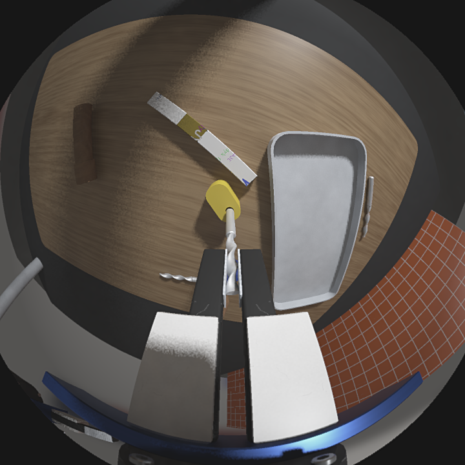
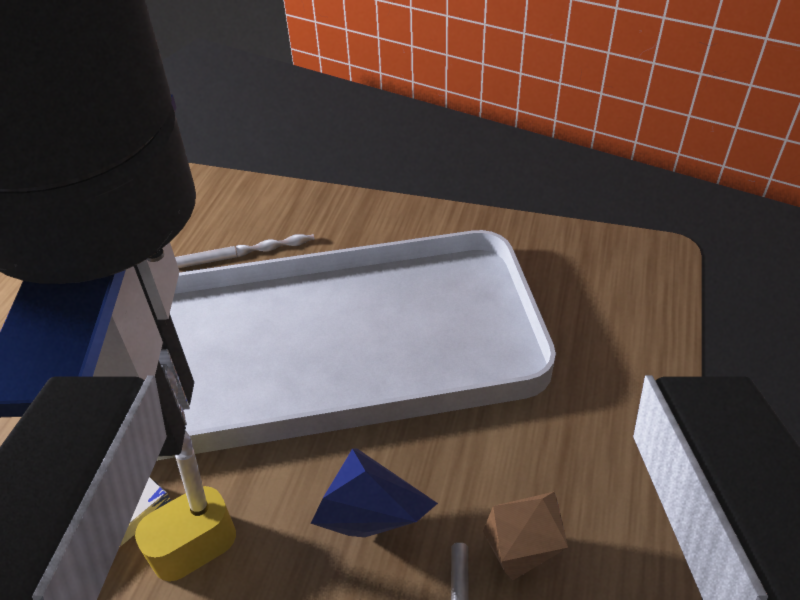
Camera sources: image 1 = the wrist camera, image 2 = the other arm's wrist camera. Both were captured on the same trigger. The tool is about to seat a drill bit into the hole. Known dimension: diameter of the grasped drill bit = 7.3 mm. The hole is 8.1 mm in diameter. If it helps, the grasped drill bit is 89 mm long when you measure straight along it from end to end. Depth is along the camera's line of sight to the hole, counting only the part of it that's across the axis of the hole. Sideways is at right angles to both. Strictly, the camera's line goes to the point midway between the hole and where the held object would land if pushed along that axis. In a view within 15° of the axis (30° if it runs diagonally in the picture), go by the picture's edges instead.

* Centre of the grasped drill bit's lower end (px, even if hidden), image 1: (229,211)
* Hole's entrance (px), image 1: (229,211)
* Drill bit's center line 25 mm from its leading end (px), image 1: (230,225)
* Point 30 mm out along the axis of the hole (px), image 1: (229,224)
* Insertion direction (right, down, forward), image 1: [0.00, -0.47, 0.88]
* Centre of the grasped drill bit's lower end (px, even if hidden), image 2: (198,504)
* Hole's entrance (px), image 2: (199,507)
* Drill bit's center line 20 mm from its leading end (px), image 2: (191,479)
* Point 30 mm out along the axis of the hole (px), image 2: (182,471)
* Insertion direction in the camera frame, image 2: [0.03, 0.70, 0.72]
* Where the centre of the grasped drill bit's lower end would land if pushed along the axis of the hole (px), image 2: (199,506)
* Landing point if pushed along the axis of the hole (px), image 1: (229,211)

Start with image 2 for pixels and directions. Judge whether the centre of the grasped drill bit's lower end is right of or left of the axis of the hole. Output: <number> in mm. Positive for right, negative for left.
0.1

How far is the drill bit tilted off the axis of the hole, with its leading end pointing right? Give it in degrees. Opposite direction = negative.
-5
